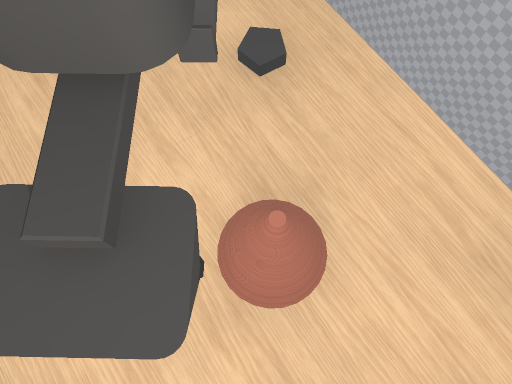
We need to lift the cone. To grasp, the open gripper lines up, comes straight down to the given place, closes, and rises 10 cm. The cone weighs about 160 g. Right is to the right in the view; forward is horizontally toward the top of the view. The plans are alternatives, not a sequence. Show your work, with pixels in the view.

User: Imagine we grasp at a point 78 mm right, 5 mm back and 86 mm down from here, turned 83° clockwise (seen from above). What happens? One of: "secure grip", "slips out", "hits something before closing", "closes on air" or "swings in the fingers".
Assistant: Open fingertips: [274, 229] and [414, 214]
Their height above the table: 66 mm
Way in: a finger hits the cone at [268, 216].
Answer: hits something before closing

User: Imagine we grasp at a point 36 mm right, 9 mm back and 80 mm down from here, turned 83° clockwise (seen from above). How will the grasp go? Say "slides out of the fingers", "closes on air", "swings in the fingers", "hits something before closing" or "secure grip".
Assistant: Open fingertips: [201, 234] and [347, 218]
Their height above the table: 73 mm
Way in: clear.
The fingers overlap it by 15 mm from their tips.
Width at the pads: 21 mm
Once gripped, the pads press on it about 25° from head-on.
Weight: about 160 g
Center of mass: [273, 244], 0 mm horizontally from the middle of where it's gripped
The pads can hold that.
Answer: secure grip

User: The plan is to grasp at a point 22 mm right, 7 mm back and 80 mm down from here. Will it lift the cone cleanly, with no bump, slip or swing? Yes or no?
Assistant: Open fingertips: [248, 299] and [252, 157]
Their height above the table: 72 mm
Way in: clear.
The fingers overlap it by 7 mm from their tips.
They meet a corner or a slope.
That's too steep for friction to hold.
Answer: No
